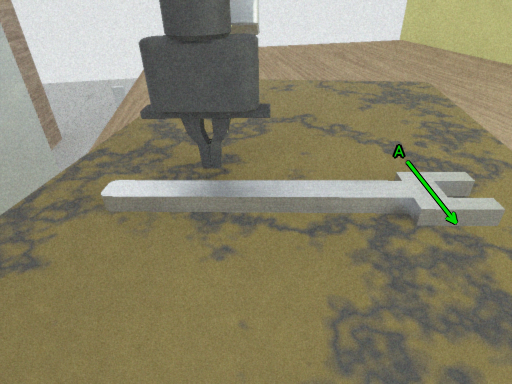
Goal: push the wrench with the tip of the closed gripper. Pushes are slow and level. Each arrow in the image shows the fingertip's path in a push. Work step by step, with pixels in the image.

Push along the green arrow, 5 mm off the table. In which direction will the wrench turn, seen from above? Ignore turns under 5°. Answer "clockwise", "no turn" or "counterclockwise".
Center of mass: (306, 196)
Path: (407, 162) to (455, 222)
Looking along the push, its line passes 88 mm left of the center of mass.
Pushing on the left turns it clockwise.
Answer: clockwise
